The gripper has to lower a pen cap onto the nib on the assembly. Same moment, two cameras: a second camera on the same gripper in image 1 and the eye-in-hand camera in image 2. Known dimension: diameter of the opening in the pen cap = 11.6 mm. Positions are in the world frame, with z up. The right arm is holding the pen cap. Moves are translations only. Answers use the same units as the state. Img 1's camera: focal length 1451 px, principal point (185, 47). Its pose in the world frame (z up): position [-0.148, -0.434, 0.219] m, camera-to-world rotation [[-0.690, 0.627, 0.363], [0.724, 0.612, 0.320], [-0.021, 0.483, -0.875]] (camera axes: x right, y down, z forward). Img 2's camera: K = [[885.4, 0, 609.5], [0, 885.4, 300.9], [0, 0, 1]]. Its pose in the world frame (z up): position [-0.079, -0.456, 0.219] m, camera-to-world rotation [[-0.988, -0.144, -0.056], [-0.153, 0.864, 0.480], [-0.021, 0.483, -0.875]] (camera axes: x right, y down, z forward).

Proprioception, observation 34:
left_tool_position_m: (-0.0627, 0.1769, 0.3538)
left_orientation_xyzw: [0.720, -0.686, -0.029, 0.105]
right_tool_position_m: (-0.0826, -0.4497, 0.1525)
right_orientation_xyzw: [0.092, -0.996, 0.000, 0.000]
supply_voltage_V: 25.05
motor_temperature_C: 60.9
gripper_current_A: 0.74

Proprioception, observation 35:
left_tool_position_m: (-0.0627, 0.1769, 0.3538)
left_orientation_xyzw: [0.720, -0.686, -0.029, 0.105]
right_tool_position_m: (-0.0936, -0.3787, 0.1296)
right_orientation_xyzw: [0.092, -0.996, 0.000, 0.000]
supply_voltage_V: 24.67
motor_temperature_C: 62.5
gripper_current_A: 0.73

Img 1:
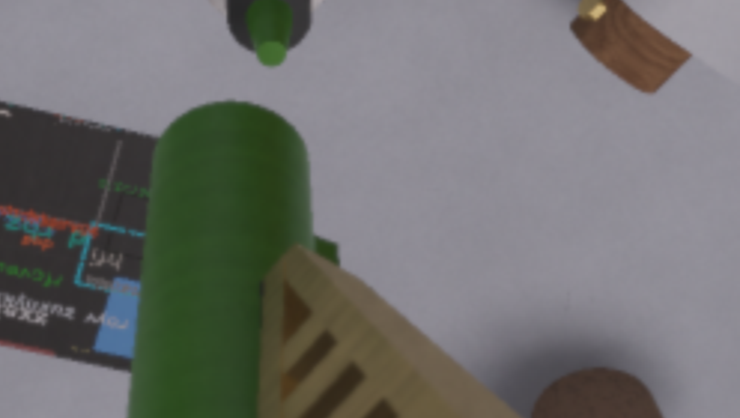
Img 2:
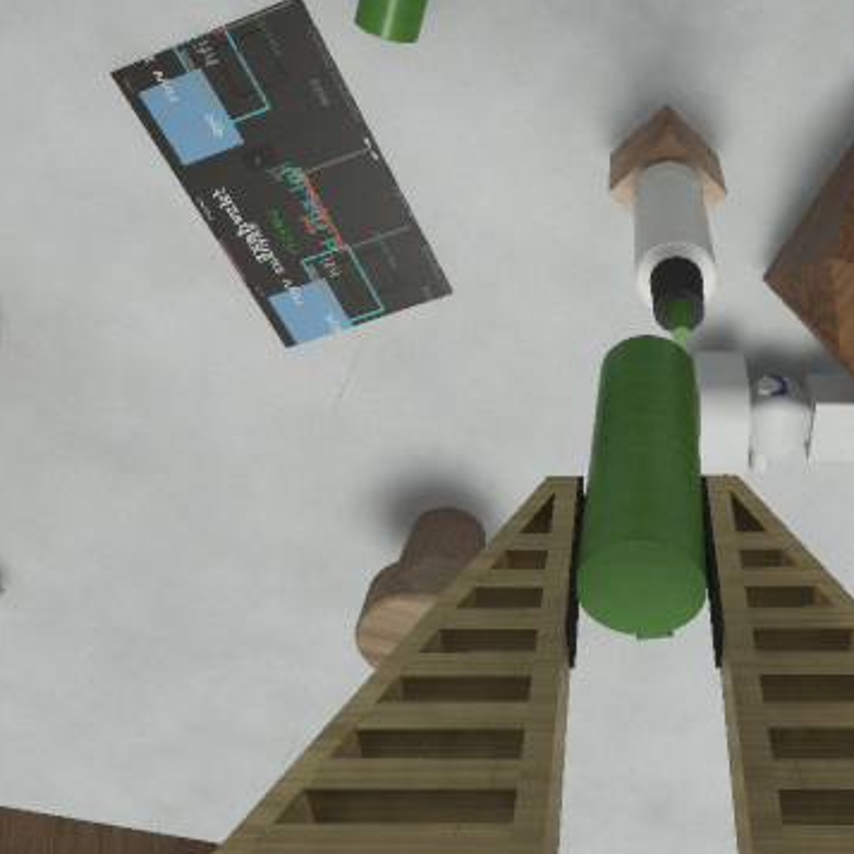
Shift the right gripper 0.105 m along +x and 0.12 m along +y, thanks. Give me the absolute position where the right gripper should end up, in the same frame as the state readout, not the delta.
(0.0114, -0.2587, 0.1296)
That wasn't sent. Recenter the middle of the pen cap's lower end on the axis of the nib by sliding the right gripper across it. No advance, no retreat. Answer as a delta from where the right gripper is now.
(-0.0060, 0.0000, 0.0000)
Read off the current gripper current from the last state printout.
0.73 A
